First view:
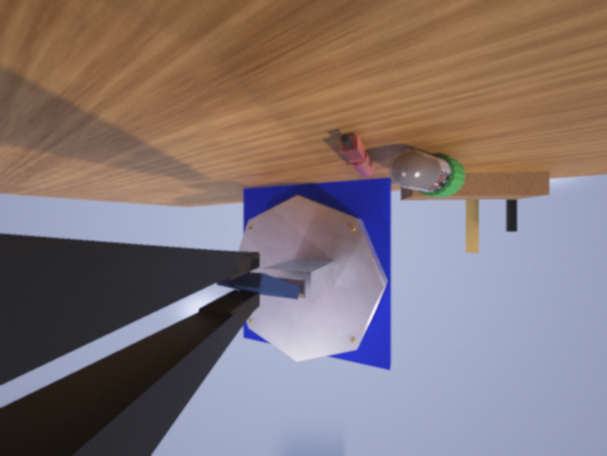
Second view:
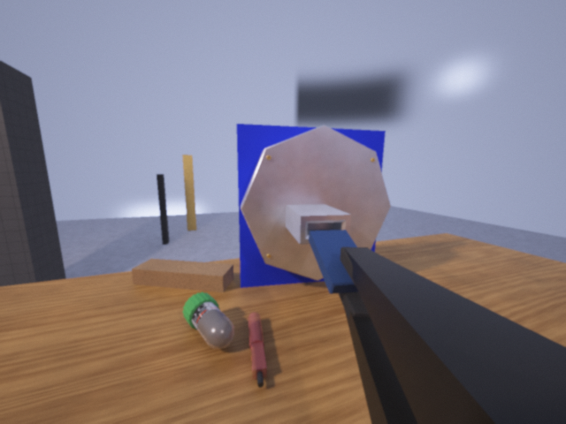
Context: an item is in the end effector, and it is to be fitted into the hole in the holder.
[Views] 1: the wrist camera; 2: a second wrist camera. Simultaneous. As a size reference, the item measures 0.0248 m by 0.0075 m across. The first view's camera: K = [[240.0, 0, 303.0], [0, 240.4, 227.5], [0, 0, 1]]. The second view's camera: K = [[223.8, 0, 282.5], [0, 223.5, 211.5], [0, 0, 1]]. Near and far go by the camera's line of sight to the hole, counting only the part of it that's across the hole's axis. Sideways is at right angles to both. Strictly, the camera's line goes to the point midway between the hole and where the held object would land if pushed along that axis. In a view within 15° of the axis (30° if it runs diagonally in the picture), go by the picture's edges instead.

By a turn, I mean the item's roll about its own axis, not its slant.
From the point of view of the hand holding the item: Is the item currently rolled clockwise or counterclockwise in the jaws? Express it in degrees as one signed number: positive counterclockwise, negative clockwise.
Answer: 0
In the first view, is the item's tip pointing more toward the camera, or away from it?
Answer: Away
